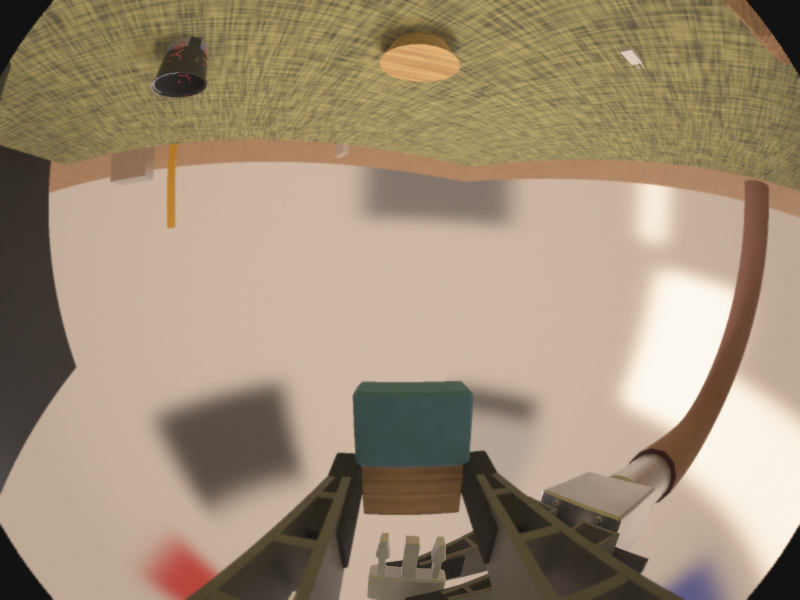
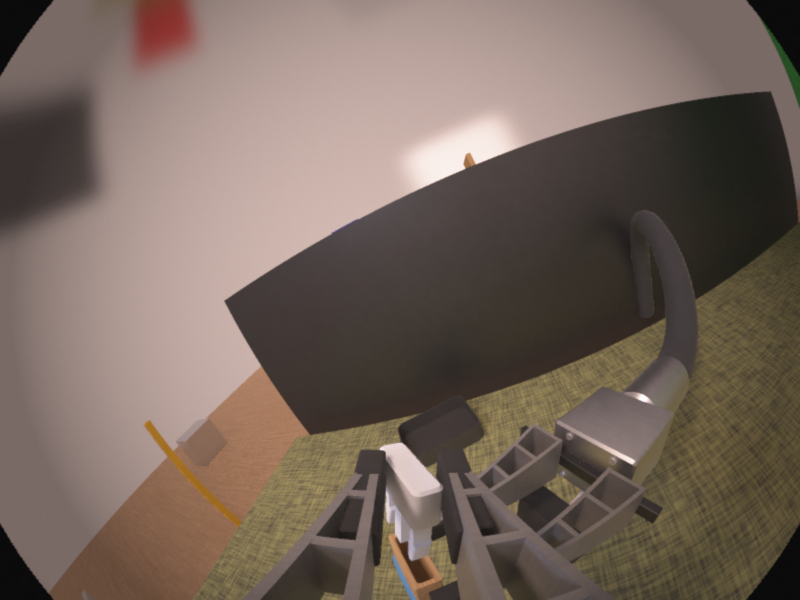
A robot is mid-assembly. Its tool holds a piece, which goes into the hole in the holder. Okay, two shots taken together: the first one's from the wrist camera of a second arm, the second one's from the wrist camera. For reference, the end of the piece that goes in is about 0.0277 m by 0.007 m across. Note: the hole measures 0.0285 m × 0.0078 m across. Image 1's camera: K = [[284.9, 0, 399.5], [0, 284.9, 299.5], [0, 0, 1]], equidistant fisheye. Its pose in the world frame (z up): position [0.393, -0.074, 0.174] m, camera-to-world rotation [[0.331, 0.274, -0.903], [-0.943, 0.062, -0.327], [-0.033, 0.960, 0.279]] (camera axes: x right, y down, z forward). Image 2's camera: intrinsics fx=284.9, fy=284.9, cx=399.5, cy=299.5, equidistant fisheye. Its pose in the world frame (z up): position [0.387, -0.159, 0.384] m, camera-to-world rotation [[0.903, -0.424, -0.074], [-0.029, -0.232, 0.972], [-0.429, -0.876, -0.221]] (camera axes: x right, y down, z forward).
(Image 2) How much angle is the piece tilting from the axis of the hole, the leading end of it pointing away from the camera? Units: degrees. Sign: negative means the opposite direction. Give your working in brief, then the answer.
If it were straight, the piece would be seen about 34° from end-on
It's seen about 42° from end-on
Its rear end leans 42 - 34 = 8° away from the camera, so its leading end points towards the camera
Answer: -8
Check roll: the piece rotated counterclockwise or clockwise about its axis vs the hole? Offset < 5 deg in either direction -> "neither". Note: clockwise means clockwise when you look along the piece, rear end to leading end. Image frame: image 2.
neither
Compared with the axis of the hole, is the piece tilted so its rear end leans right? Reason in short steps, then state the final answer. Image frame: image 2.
Leading end at (406, 536)
30 mm back along its center line: (407, 479)
If it were straight, that would be at (395, 488)
The difference has a component of 14.2 px right
At about 3.09 px/mm, that's 14.2 / 3.09 = 4.6 mm
Its rear end leans asin(4.6 / 30) = 9° that way, so its leading end points left
Answer: yes
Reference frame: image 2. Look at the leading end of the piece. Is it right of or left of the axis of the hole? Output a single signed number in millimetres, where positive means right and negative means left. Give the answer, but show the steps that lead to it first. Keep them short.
Leading end at (406, 536), hole at (413, 557)
Gap along the axis ≈ 20.6 mm
Pushed straight in, it lands at (412, 559)
Its miss has a component of 1.8 px left
Scale that way ≈ 2.36 px/mm
Offset = 1.8 / 2.36 = 0.8 mm
Answer: -0.8
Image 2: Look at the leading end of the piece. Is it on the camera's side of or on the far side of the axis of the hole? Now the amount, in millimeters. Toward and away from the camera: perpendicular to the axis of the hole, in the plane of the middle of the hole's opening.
camera's side, 1.3 mm
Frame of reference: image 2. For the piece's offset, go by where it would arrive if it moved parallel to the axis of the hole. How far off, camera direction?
1.3 mm too close to the camera.
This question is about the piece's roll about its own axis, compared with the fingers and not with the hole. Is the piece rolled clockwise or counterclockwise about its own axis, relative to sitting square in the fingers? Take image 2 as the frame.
counterclockwise
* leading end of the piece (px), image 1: (413, 539)
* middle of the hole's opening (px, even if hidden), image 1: (411, 504)
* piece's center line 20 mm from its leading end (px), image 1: (407, 573)
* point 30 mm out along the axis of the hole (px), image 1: (409, 555)
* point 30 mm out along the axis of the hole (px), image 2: (405, 520)
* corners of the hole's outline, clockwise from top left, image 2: (393, 537), (409, 532), (435, 577), (417, 584)
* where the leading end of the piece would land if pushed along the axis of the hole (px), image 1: (414, 503)
